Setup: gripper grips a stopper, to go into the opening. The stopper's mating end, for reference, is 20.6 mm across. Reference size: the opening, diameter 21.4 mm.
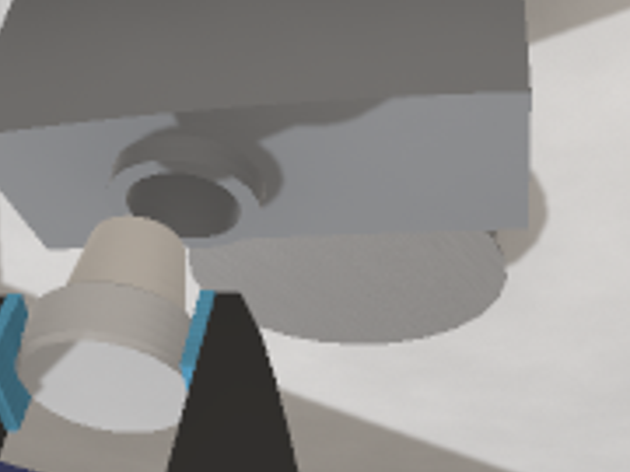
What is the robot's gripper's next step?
Swing the stopper's back end 8.0° away from the camera, pivoting on its leading end. Move the stopper 6.5 mm right and 7.0 mm away from the camera. Then push it straight in.
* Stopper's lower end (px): x=137, y=247
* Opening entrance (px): x=183, y=207
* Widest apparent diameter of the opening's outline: 116 px
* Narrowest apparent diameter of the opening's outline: 63 px
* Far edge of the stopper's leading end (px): x=133, y=276
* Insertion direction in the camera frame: [0.02, -0.91, 0.42]
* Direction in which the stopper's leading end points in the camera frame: [0.00, -0.84, 0.55]
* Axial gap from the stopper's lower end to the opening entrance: 14.0 mm
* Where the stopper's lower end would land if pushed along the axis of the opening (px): x=151, y=179
